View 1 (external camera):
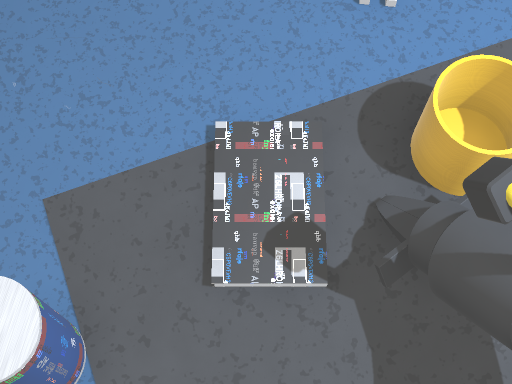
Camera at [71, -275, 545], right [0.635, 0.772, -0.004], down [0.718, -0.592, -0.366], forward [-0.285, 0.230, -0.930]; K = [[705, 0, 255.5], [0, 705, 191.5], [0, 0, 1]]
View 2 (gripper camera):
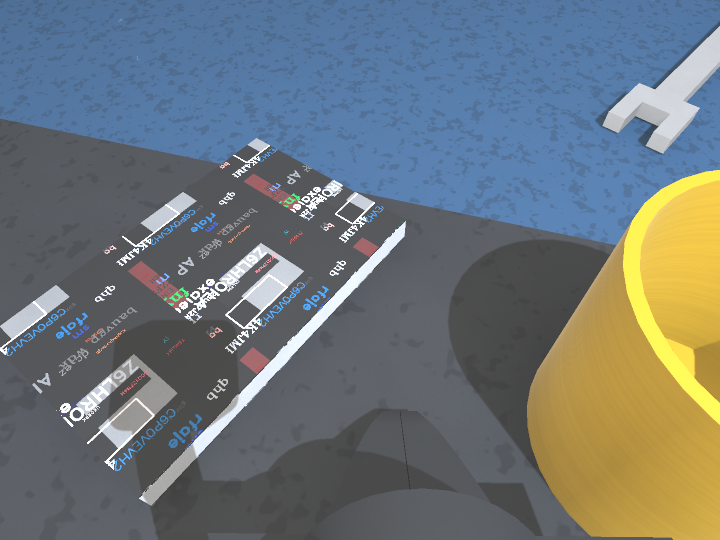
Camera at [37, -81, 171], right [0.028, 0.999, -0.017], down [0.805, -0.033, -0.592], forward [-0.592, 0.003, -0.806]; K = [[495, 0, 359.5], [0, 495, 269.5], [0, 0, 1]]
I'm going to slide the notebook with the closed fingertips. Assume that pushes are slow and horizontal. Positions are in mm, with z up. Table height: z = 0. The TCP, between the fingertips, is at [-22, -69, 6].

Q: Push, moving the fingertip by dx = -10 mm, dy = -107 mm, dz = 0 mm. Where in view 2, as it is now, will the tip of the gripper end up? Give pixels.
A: [91, 398]

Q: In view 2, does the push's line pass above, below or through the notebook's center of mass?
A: Below it

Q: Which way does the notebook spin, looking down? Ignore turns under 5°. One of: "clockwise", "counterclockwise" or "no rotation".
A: clockwise
